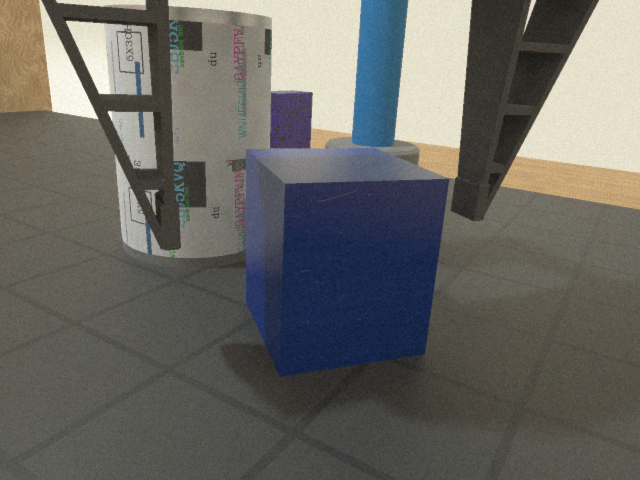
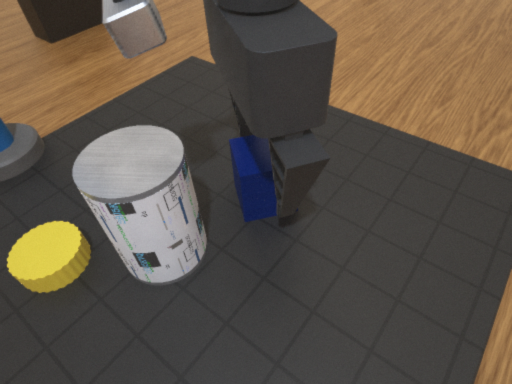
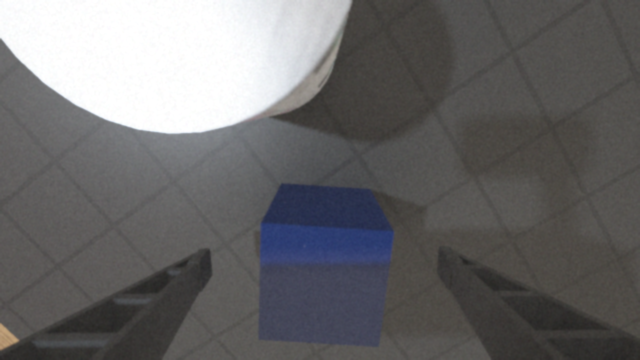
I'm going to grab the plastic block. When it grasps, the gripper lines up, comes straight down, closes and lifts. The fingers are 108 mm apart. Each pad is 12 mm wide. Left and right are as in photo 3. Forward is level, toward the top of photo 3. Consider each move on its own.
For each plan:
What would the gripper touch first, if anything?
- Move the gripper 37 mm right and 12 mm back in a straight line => The plastic block
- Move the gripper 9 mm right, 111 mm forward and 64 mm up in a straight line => The can
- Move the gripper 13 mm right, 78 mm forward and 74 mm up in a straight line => The can
